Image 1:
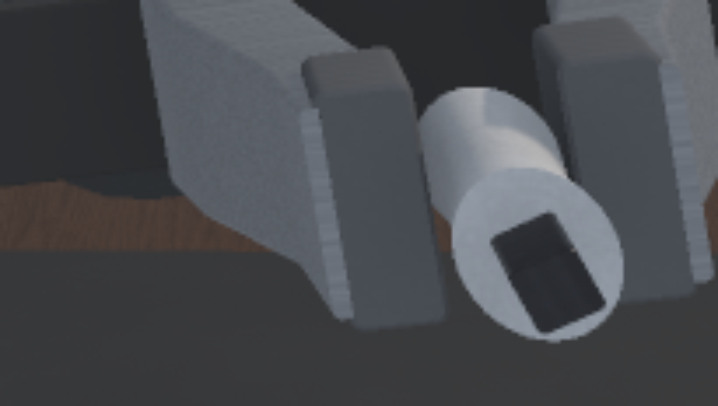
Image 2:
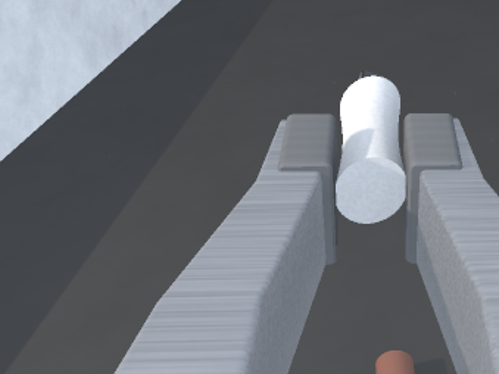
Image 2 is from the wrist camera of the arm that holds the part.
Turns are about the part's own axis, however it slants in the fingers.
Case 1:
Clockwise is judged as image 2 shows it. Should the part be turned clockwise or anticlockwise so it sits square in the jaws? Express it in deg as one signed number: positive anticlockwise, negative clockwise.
19
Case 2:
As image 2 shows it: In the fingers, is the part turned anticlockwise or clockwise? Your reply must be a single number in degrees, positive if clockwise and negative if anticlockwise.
19
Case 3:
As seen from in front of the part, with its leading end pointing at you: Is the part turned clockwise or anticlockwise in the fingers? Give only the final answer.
Anticlockwise
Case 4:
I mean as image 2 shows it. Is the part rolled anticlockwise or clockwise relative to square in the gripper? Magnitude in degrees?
Clockwise, 19°
